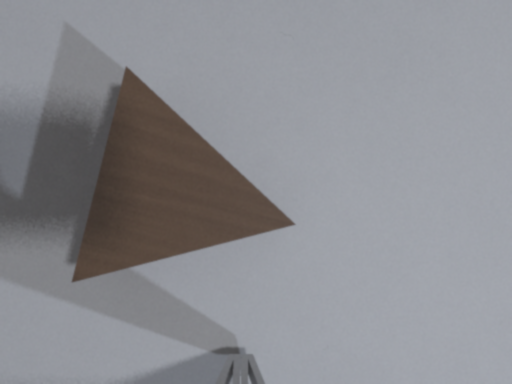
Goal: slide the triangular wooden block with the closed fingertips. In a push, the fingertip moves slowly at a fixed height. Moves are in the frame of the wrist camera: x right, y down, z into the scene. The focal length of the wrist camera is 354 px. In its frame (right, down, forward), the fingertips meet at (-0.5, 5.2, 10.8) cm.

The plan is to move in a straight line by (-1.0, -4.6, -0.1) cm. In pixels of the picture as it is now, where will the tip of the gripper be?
(206, 212)

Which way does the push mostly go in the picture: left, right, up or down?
up

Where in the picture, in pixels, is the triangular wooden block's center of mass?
(173, 190)

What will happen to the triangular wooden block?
It slides, and turns counterclockwise by about 10° (seen from above).
